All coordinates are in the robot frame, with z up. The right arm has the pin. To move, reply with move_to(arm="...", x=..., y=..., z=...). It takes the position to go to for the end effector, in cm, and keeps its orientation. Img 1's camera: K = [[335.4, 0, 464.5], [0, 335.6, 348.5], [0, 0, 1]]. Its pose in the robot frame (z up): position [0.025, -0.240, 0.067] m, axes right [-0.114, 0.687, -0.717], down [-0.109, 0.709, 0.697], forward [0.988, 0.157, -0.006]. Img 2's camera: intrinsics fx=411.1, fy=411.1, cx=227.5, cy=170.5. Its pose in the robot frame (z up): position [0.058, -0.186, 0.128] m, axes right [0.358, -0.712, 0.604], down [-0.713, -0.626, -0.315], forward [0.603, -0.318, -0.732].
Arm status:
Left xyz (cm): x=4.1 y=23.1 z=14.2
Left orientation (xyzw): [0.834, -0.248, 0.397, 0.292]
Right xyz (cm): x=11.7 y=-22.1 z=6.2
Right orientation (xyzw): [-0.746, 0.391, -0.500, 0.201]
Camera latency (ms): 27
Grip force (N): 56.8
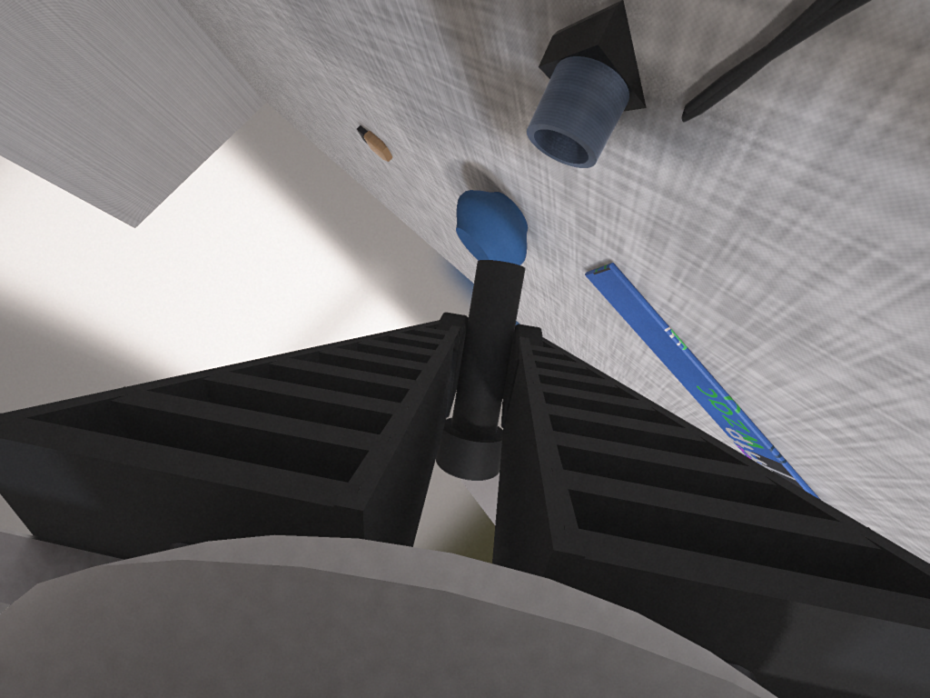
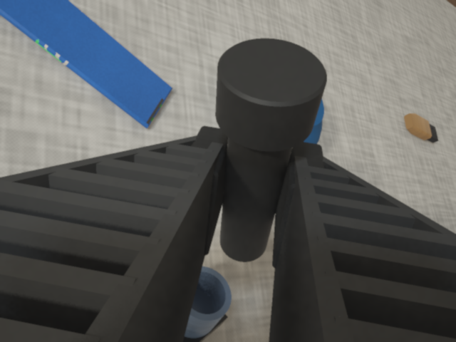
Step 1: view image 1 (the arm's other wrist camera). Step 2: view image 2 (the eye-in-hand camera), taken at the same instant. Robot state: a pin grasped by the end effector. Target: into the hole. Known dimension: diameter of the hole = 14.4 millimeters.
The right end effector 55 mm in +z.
move_to(arm="right", x=11.7, y=-22.1, z=11.7)

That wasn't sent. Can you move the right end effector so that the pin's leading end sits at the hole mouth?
move_to(arm="right", x=11.1, y=-23.2, z=3.4)
